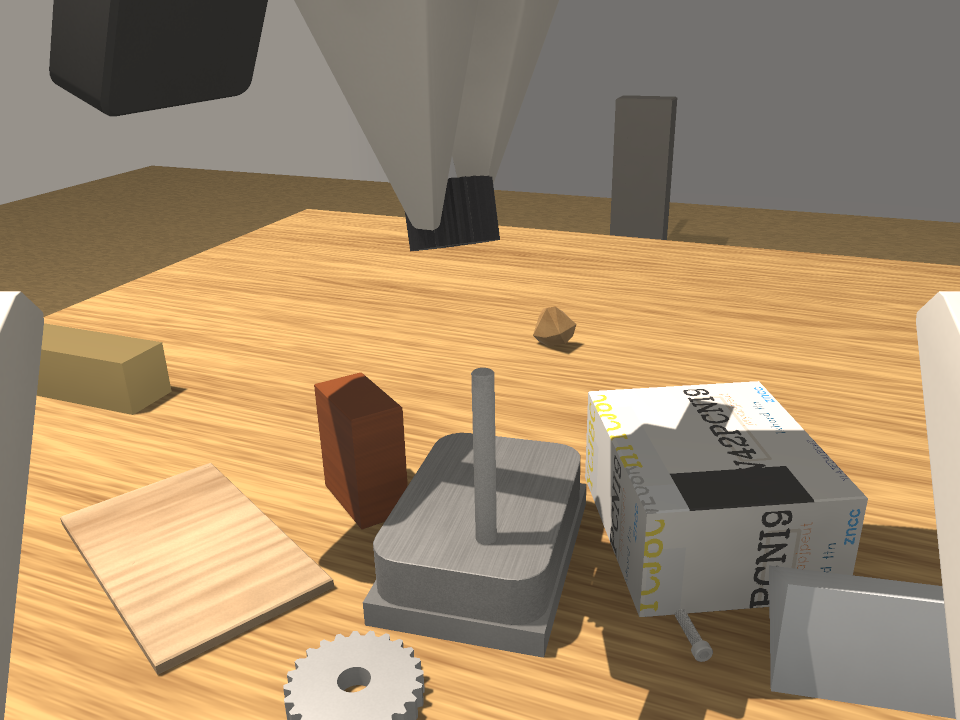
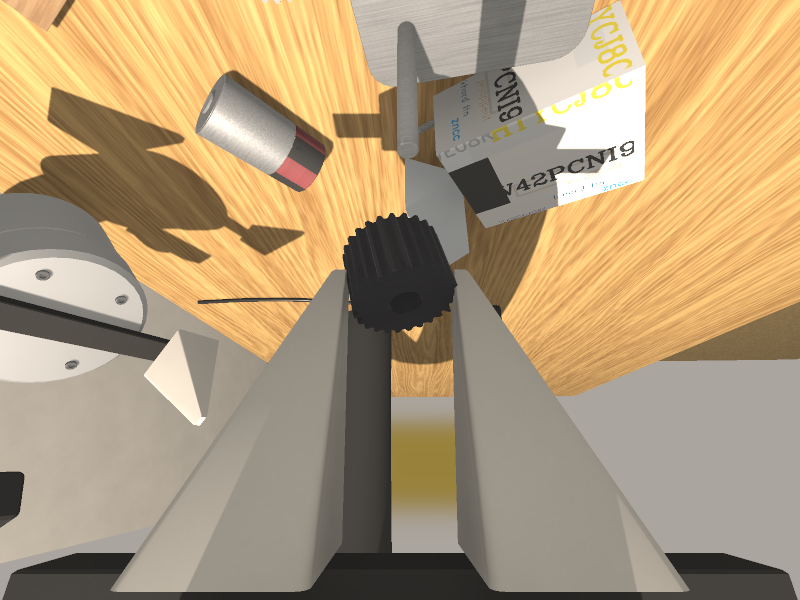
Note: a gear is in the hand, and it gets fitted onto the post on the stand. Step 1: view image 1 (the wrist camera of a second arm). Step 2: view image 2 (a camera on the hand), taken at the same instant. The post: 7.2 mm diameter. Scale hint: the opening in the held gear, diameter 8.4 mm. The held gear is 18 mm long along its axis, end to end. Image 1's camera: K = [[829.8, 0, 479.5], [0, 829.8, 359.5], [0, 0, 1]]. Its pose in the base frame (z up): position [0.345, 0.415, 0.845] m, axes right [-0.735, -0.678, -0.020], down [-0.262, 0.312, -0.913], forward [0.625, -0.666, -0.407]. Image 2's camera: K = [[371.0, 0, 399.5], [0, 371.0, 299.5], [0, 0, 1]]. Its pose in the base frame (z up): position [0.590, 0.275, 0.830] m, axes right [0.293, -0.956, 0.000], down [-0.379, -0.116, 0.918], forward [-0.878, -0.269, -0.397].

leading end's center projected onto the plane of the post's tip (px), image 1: (459, 375)
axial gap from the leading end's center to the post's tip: 40.9 mm
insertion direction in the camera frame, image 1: [0.02, 0.91, 0.41]
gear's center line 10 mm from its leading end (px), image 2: (399, 279)

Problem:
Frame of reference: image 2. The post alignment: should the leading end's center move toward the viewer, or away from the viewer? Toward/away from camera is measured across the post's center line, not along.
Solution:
away

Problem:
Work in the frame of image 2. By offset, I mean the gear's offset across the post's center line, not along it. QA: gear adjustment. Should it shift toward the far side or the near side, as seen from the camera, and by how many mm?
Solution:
Far side, 5.5 mm
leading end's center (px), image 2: (390, 251)

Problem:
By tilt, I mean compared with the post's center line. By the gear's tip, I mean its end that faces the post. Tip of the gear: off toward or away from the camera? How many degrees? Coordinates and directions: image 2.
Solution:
Away, 13.4°

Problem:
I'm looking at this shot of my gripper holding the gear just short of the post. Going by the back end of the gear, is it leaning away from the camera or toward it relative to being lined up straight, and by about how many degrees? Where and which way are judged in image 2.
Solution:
Toward the camera, 13.4°
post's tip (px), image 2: (407, 151)
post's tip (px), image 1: (482, 371)

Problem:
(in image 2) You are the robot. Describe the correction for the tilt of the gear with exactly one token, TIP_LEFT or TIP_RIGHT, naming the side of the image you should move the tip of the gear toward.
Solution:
TIP_RIGHT

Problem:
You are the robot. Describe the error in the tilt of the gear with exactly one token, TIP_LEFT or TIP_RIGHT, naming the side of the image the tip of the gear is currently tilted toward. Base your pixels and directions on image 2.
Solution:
TIP_LEFT
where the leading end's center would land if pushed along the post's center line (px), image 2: (392, 137)
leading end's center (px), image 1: (455, 245)
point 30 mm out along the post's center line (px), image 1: (480, 279)
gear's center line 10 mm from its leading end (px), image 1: (450, 210)
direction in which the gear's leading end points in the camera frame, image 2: [-0.22, -0.78, 0.58]

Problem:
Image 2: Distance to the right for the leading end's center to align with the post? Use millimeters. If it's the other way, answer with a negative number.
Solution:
+5.0

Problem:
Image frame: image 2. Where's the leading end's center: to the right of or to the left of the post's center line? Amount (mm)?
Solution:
5.0 mm left
